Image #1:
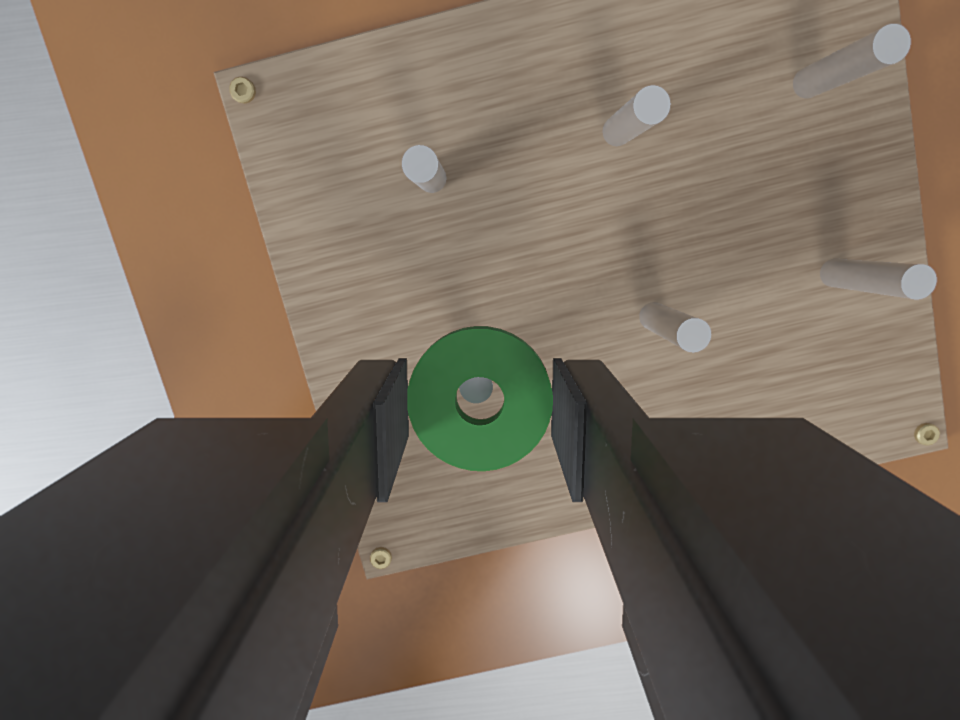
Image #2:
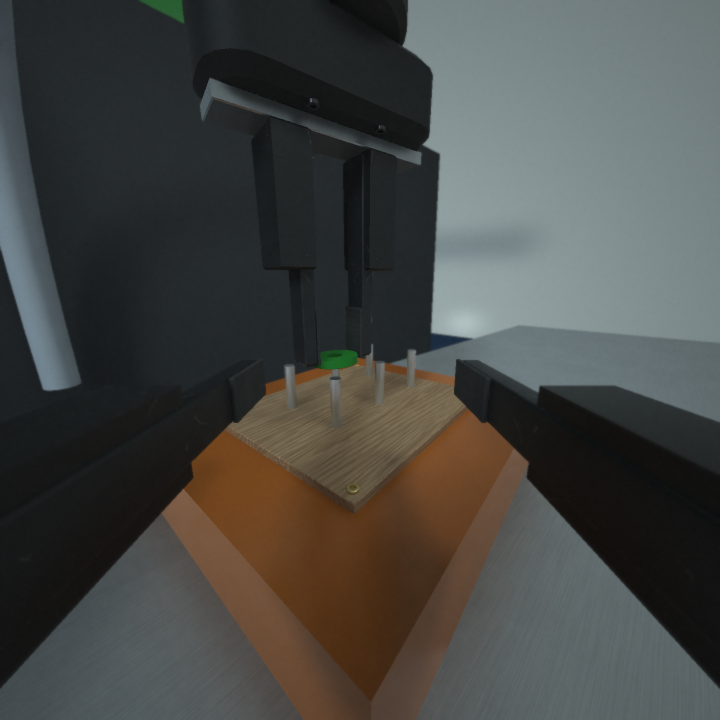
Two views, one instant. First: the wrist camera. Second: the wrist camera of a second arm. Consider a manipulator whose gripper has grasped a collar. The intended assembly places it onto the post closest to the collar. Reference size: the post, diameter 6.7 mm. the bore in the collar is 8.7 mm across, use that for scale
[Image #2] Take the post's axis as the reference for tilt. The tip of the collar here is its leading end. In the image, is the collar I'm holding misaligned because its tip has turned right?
Yes
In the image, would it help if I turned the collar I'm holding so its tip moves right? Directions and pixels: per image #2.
No
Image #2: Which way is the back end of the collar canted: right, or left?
It's canted left.
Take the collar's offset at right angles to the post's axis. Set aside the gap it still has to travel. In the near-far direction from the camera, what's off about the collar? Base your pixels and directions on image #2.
It's too far from the camera.
